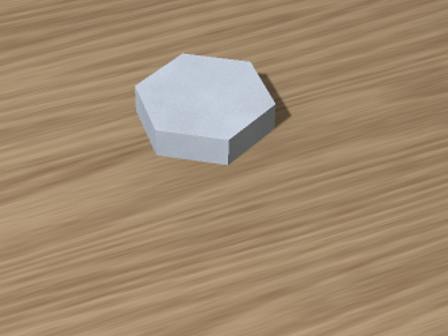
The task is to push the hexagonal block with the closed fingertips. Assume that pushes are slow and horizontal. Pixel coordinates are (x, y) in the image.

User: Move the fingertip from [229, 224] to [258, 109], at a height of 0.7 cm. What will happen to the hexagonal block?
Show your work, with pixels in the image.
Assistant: In the image, it goes mostly up.
The center of mass is at [204, 107].
The push's line passes right of the center of mass.
Pushing up, right of the center of mass, turns it counterclockwise.
Answer: It slides, and turns counterclockwise by about 40° (seen from above).
